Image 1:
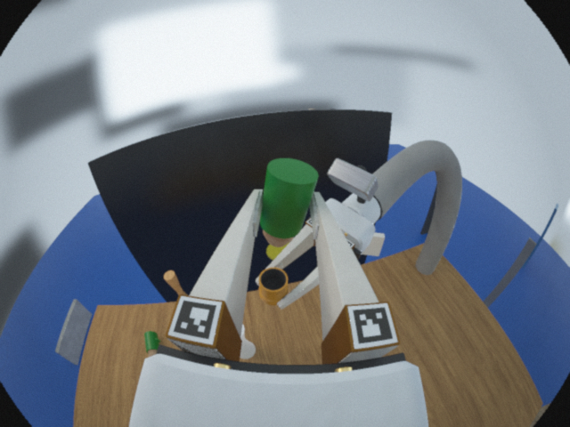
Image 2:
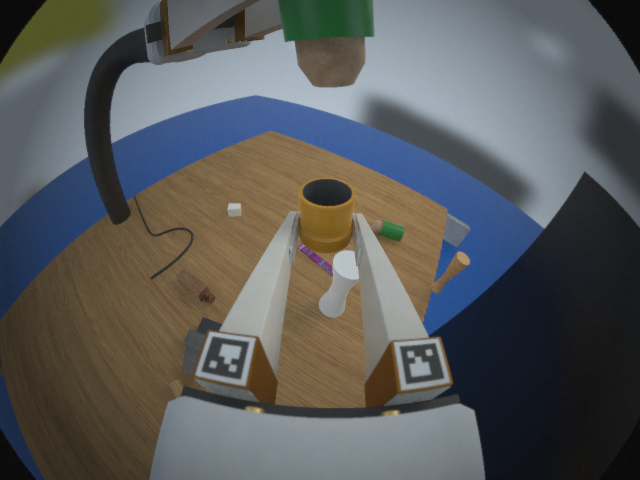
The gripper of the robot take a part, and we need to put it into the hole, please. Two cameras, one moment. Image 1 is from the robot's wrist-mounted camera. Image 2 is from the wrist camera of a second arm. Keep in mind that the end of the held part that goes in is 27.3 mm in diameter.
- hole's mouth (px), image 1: [273, 279]
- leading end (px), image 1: [277, 239]
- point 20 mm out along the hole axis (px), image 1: [273, 269]
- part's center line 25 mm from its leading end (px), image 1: [281, 219]
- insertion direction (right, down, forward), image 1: [-0.03, 0.74, 0.67]
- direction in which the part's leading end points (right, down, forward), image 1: [-0.17, 0.73, 0.66]
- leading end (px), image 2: [333, 83]
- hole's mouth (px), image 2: [327, 191]
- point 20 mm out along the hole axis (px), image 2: [328, 159]
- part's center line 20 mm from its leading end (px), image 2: [329, 39]
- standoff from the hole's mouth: 60.7 mm
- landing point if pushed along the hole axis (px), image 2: [328, 196]
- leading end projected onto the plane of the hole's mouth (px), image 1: [276, 275]

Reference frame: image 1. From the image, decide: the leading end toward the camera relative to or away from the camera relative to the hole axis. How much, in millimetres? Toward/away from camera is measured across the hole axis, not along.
away, 4.4 mm

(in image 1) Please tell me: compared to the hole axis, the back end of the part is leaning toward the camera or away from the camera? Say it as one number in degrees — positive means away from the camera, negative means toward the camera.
-1

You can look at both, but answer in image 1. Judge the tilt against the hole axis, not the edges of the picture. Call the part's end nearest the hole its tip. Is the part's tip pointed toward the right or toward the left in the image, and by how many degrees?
Toward the left, 8°

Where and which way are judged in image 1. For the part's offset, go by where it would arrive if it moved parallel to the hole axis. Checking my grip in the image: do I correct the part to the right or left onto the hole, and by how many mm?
Left, 3.8 mm

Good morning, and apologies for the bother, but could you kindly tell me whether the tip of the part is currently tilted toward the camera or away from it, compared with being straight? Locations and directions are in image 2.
Away

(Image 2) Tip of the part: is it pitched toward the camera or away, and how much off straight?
Away, 6°
